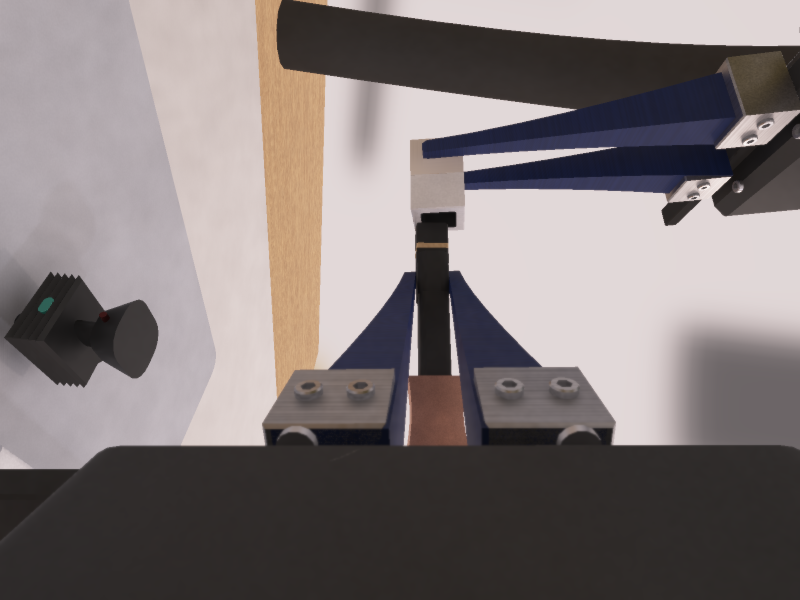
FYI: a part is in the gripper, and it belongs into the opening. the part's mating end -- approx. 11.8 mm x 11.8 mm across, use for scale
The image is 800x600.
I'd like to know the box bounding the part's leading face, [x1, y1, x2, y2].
[415, 222, 447, 235]
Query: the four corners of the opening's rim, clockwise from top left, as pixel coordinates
(419, 213), (456, 211), (456, 227), (422, 228)
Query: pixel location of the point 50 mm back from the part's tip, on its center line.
(433, 357)
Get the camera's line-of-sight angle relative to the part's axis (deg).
65.2°
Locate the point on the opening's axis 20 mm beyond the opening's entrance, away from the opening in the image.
(440, 270)
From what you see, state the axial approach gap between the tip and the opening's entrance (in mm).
0 mm
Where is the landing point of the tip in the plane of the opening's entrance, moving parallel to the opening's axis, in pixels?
(430, 228)
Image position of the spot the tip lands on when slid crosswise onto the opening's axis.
(438, 221)
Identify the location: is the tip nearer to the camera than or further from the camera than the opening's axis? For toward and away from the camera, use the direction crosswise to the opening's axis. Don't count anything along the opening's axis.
Further
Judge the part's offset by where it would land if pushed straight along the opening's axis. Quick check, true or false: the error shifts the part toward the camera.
False
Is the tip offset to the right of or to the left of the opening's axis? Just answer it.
Left
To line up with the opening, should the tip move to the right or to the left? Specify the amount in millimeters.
Right, 3 mm
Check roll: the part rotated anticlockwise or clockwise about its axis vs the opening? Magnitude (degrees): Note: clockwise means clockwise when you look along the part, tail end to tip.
Clockwise, 7.8°
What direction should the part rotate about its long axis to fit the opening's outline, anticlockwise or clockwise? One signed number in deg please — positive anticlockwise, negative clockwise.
7.8
